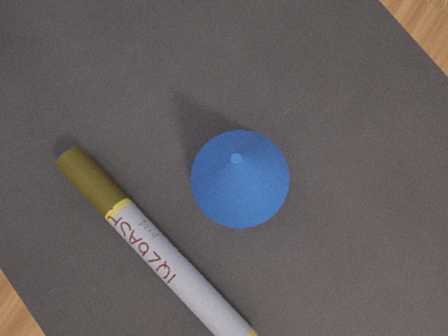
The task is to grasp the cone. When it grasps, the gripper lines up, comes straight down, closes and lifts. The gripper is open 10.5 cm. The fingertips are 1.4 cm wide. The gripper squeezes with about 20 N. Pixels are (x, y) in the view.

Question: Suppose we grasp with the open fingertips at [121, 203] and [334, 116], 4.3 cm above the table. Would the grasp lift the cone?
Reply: Yes
